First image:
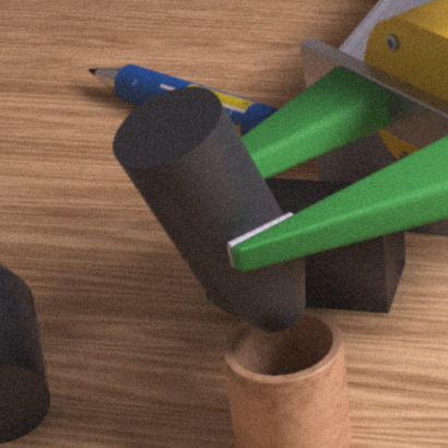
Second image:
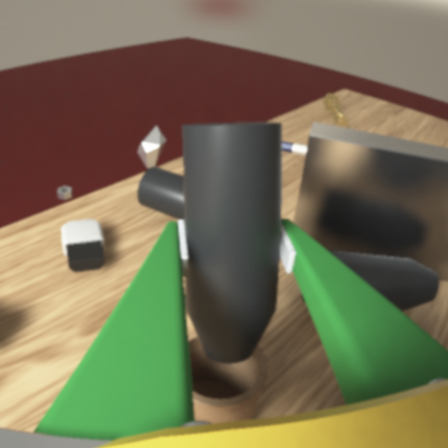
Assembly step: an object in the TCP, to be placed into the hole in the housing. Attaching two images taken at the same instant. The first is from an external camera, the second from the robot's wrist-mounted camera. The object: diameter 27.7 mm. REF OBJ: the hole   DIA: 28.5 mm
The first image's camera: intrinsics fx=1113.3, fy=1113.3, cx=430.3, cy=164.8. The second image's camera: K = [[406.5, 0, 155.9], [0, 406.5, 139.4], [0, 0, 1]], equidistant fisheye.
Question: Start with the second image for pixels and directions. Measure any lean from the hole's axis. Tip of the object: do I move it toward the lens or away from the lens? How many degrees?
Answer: Away from the lens, 19.6°

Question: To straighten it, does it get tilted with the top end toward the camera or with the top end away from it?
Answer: Top toward

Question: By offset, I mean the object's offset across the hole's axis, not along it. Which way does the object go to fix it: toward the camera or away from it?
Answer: Away from the camera, 0.7 mm.

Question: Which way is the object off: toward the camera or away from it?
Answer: Toward the camera, 0.7 mm.

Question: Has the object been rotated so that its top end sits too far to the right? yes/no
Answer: no

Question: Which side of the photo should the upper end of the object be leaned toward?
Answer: The right.

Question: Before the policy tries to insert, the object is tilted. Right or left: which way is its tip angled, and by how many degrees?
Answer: Right, 7.0 degrees

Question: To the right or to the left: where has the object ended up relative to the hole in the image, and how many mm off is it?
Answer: To the right, 2.4 mm

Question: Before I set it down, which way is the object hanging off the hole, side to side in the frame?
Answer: Right
